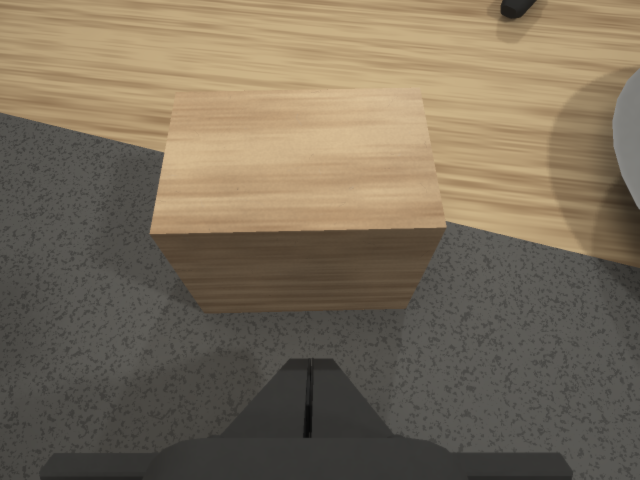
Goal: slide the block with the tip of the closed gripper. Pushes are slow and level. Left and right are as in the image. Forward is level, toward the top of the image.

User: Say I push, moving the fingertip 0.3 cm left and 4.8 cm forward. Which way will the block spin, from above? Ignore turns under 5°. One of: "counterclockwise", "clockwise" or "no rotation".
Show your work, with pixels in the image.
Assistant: The push goes from [311, 374] to [305, 237].
In the image, it goes mostly up.
The center of mass is at [302, 211]. Projected to the push's height, it's at [301, 203].
The push's line passes through the center of mass.
Pushing up, through the center of mass, slides it with almost no turn.
Answer: no rotation

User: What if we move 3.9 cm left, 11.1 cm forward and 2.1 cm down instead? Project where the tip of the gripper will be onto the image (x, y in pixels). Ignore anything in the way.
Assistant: [231, 142]
